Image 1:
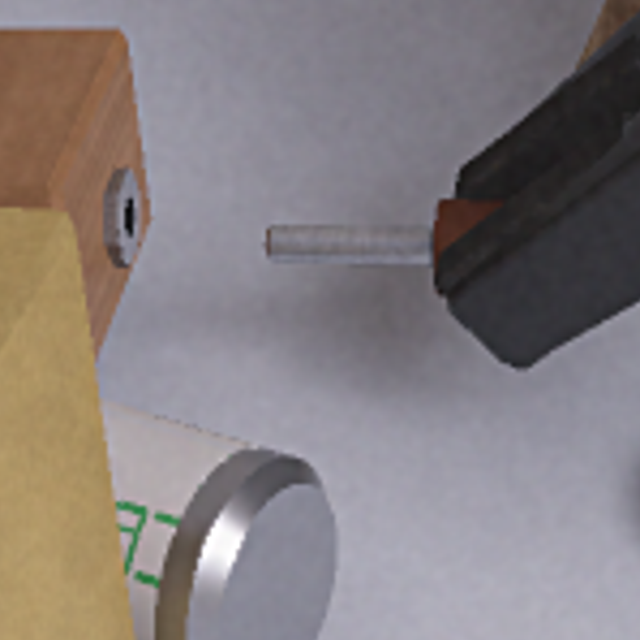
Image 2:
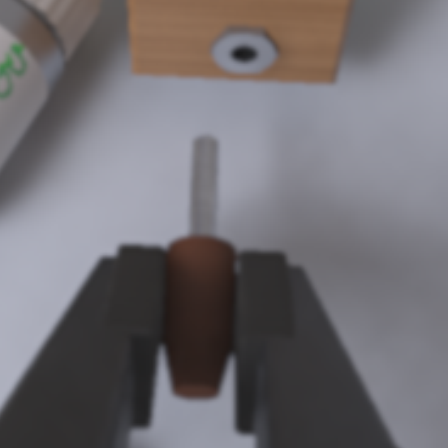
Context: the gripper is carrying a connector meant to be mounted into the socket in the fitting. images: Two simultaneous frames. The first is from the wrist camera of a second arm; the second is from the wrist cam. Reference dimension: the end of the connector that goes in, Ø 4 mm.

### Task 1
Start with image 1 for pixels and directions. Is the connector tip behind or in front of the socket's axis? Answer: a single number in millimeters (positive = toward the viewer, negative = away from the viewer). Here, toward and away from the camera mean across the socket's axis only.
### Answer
4.4

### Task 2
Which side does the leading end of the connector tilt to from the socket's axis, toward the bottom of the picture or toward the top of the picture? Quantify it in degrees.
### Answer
1.3 deg up

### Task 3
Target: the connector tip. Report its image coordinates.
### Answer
(267, 243)

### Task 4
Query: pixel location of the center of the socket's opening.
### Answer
(129, 217)

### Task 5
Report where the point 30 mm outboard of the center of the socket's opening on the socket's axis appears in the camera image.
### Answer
(407, 217)

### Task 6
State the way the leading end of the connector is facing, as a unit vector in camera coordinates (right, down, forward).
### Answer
[-0.98, 0.00, 0.18]

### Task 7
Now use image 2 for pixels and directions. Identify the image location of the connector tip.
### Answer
(206, 139)

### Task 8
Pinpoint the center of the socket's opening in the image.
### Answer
(244, 53)

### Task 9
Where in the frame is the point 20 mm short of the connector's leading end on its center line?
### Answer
(201, 263)

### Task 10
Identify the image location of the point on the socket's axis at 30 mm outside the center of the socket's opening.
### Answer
(237, 225)

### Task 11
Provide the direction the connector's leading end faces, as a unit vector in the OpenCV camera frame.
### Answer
[0.05, -0.91, 0.42]

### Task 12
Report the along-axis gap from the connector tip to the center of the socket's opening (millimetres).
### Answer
15.9

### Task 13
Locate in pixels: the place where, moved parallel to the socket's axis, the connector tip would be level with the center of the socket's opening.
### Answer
(210, 52)

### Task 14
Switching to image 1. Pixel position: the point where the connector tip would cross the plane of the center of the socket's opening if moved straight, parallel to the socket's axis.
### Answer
(119, 242)
